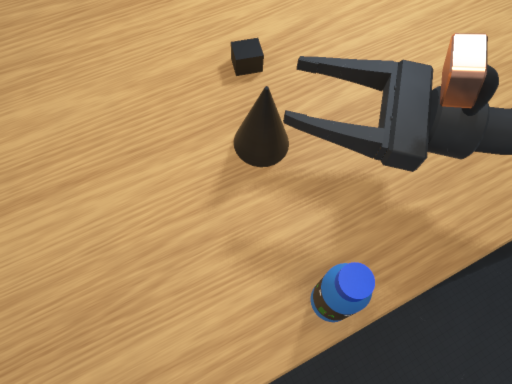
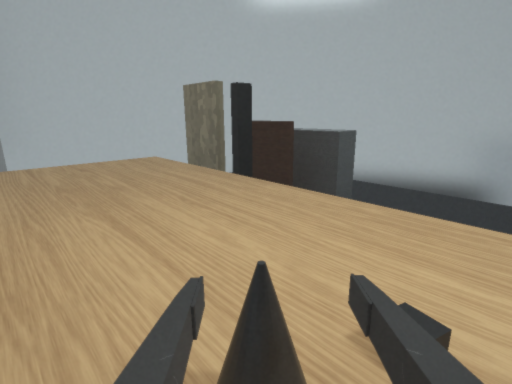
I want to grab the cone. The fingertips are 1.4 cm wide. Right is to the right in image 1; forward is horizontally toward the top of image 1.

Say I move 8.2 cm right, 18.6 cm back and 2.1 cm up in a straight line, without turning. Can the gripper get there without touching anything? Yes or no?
Yes
